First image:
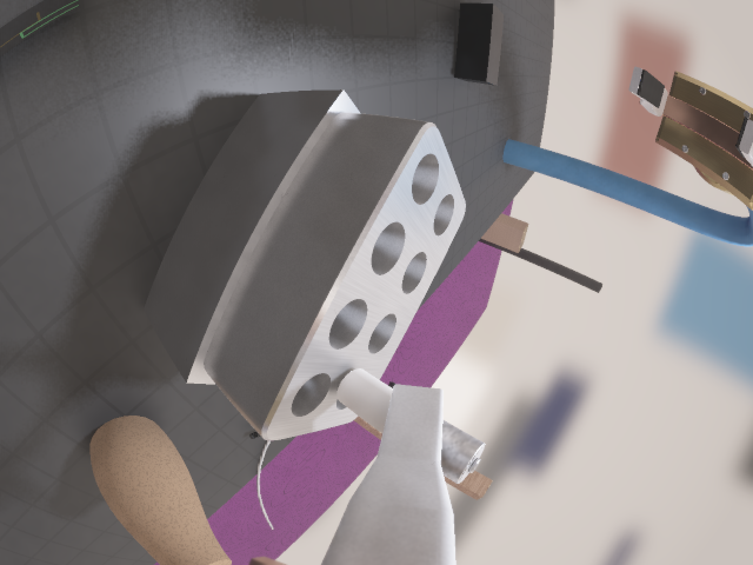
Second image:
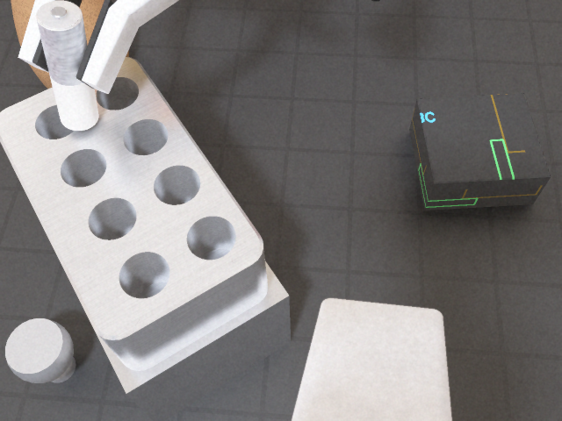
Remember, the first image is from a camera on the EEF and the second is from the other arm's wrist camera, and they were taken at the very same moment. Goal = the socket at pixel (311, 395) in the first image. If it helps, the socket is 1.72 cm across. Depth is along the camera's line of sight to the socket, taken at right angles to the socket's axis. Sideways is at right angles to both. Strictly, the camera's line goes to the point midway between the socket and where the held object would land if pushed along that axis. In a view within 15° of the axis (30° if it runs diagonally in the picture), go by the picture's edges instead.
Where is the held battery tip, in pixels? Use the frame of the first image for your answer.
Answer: (351, 385)

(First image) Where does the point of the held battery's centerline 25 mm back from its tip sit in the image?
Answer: (405, 423)

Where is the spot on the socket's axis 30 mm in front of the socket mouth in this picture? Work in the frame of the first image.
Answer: (388, 453)

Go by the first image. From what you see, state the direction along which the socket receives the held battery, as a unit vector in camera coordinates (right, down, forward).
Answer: [-0.78, -0.39, 0.48]

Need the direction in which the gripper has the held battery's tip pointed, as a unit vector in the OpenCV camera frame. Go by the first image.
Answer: [-0.73, -0.30, 0.62]

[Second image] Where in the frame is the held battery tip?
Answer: (79, 117)

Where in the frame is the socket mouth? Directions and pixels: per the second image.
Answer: (117, 93)

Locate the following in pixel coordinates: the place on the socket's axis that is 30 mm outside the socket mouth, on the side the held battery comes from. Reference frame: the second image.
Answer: (96, 38)

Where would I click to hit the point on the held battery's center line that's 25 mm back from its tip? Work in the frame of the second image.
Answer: (70, 70)

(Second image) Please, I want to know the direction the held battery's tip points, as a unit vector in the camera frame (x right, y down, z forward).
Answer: [-0.14, 0.53, 0.84]

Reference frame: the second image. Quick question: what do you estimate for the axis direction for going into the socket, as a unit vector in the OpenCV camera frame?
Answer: [0.03, 0.50, 0.87]

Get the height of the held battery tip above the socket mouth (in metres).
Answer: 0.002

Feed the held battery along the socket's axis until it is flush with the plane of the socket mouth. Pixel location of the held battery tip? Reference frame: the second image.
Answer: (81, 120)

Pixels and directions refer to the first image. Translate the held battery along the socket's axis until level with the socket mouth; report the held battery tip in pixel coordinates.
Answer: (346, 381)

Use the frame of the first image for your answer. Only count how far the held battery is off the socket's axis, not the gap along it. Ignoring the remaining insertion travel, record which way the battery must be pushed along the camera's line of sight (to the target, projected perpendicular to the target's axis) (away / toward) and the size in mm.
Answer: Toward, 15 mm

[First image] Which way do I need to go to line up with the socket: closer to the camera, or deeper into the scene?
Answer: Closer to the camera.

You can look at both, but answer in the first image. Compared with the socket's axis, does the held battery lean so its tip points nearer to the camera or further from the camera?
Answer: further

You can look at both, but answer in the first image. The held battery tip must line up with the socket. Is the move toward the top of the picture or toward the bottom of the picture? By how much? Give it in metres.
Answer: 0.011 m down

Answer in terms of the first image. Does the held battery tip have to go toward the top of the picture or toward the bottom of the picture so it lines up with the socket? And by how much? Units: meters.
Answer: 0.011 m down
